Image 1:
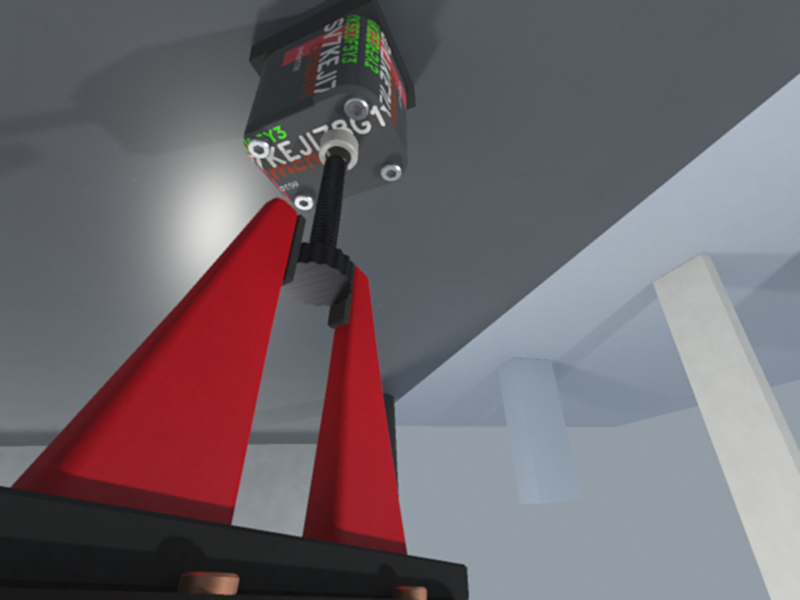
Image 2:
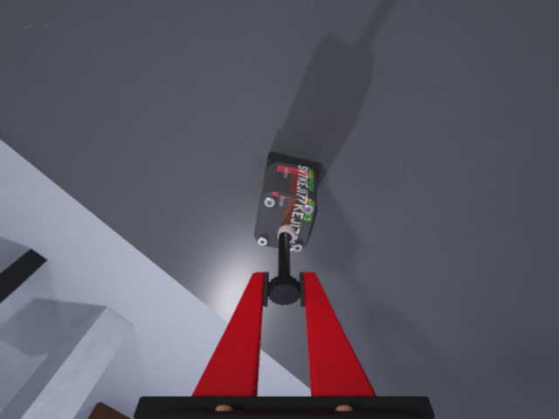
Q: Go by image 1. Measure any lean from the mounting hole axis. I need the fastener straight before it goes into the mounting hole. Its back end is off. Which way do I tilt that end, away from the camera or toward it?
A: Away from the camera.
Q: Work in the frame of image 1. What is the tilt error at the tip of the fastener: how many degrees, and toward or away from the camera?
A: 3° away from the camera
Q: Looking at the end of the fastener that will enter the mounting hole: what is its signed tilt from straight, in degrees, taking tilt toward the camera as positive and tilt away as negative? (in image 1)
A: -3°
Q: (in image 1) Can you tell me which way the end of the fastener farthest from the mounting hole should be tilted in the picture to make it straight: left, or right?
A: Right
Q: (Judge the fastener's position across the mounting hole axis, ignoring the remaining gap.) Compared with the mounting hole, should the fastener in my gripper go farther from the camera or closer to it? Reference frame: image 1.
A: It should go closer to the camera.
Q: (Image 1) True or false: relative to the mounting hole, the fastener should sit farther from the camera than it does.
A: False
